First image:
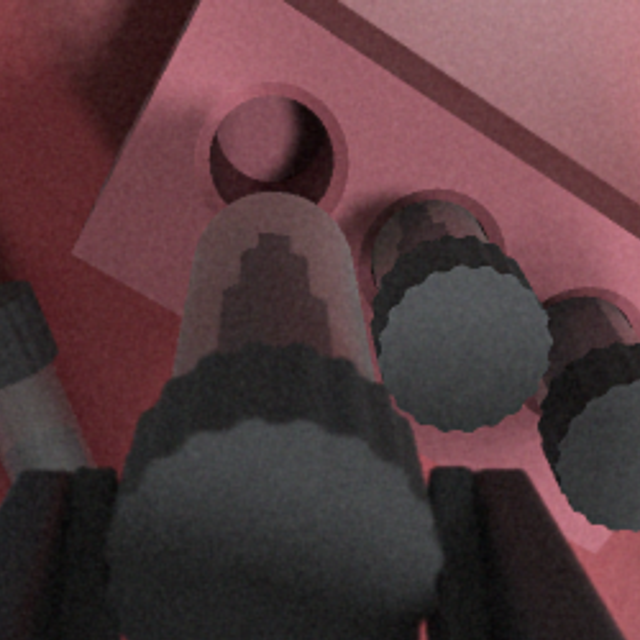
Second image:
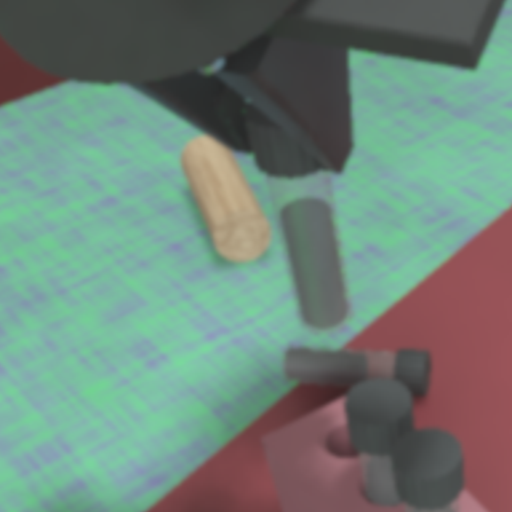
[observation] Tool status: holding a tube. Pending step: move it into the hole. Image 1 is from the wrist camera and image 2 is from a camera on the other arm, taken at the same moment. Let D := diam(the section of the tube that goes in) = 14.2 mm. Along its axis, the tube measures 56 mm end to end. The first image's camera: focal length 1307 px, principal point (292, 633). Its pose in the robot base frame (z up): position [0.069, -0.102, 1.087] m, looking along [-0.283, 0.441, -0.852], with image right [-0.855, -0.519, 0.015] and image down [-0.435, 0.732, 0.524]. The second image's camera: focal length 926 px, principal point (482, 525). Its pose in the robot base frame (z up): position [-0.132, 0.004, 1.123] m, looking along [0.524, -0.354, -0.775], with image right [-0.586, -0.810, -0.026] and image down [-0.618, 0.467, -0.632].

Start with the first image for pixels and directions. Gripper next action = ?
It's lined up and straight, so slide it straight in.
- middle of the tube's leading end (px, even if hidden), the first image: (272, 271)
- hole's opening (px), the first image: (271, 164)
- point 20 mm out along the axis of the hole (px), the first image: (272, 206)
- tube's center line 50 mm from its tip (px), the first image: (273, 526)
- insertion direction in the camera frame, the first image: [-0.02, -0.52, 0.85]
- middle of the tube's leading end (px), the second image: (326, 318)
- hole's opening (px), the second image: (349, 436)
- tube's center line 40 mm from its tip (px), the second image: (298, 175)
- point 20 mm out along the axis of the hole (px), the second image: (339, 385)
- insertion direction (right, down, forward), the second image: [0.03, 0.63, 0.77]
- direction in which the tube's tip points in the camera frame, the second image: [0.03, 0.63, 0.77]
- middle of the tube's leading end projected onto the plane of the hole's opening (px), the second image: (349, 436)
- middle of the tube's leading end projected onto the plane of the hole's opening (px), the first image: (271, 164)
